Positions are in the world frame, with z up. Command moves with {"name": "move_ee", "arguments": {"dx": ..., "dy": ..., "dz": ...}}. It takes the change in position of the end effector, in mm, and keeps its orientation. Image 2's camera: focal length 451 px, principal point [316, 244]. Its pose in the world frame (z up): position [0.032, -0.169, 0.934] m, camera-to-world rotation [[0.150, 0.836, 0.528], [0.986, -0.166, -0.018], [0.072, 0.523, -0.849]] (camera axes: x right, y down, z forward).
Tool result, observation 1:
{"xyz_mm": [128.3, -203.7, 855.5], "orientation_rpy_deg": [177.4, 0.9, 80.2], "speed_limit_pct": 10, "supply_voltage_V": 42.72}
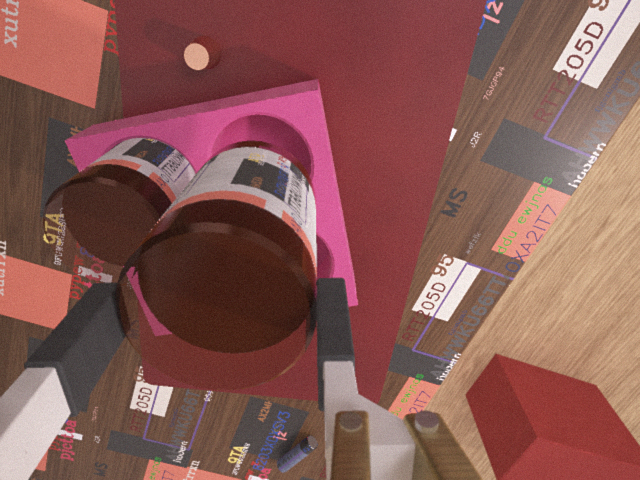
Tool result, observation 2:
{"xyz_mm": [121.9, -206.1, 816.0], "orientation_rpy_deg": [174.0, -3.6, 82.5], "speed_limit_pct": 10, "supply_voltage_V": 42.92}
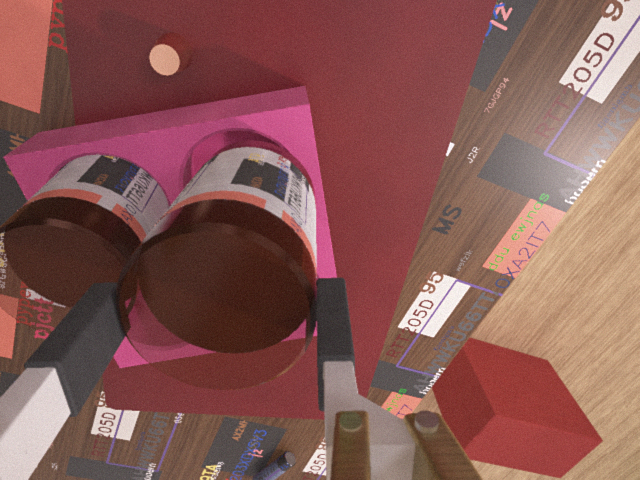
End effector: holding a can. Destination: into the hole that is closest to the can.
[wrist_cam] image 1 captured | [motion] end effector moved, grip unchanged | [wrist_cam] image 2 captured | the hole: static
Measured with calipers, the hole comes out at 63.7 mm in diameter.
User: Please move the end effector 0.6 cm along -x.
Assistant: {"name": "move_ee", "arguments": {"dx": -6.0, "dy": 0.0, "dz": 0.0}}
